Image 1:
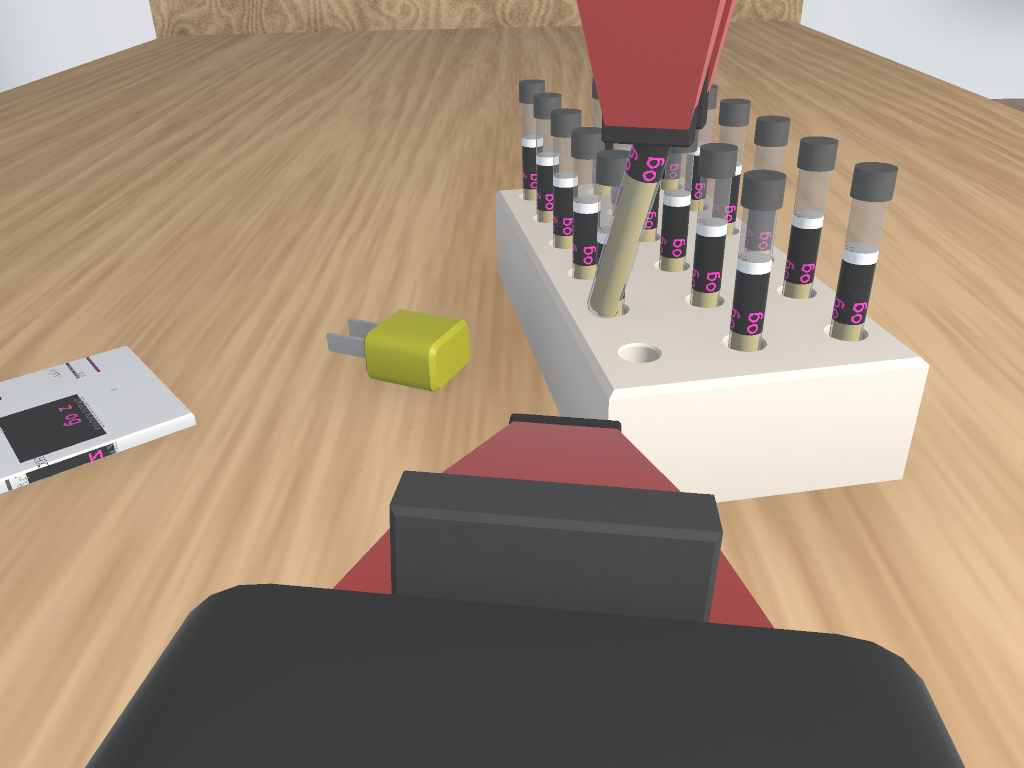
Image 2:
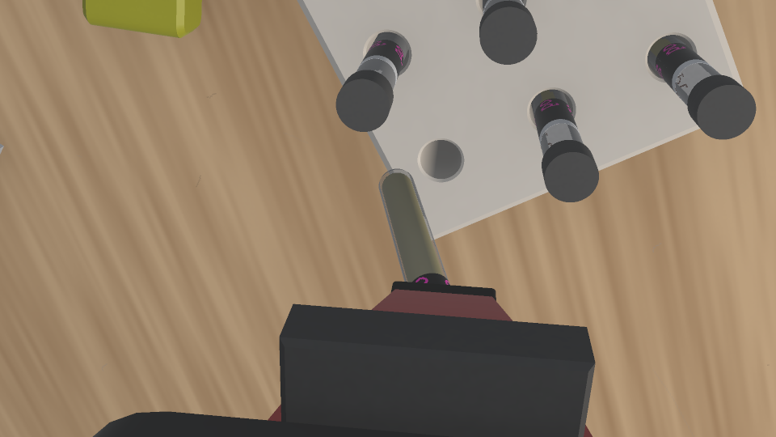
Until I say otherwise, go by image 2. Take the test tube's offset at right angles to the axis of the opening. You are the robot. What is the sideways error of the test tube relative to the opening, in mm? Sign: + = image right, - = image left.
-9 mm

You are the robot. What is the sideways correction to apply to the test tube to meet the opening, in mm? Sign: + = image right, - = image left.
+9 mm

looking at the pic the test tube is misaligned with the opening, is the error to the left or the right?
to the left

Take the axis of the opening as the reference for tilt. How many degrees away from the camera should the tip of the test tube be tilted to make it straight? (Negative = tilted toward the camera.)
9.0°

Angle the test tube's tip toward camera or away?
away

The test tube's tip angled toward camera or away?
toward

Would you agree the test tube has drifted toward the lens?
No

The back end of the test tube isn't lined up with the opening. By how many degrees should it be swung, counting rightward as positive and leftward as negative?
-16.2°
